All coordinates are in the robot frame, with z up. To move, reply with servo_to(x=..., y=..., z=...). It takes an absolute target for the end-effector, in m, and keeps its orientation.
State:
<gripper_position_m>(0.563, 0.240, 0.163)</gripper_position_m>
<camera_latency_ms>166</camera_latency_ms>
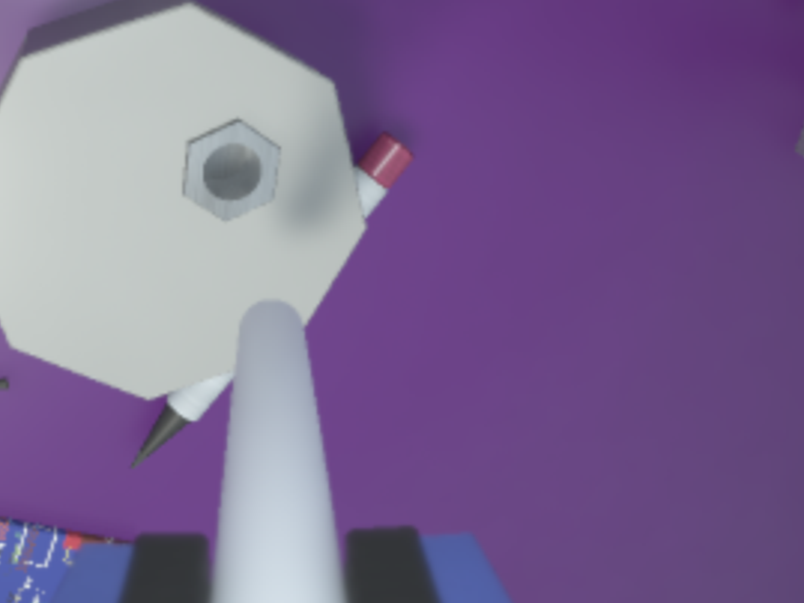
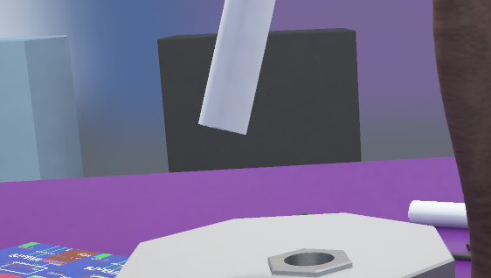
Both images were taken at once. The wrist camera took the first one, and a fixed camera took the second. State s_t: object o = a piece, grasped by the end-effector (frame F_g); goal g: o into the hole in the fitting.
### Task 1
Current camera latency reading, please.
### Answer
166 ms
